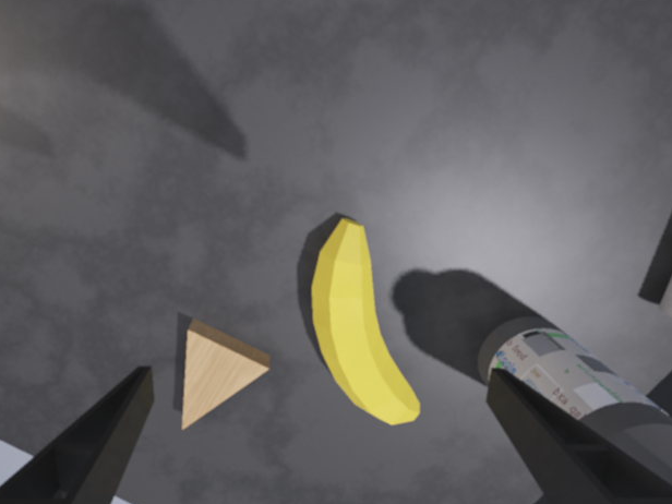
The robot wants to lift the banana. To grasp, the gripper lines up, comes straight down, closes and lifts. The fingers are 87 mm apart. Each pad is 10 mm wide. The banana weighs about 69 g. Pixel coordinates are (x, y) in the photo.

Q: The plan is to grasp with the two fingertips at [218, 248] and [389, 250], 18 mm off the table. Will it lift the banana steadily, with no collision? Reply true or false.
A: false
